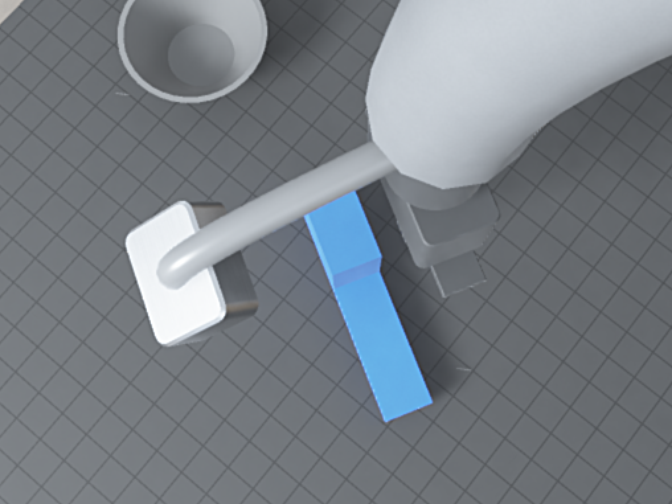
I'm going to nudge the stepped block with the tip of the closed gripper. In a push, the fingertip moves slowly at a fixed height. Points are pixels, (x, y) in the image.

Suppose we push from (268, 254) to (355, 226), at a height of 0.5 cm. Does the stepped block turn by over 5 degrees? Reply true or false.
true
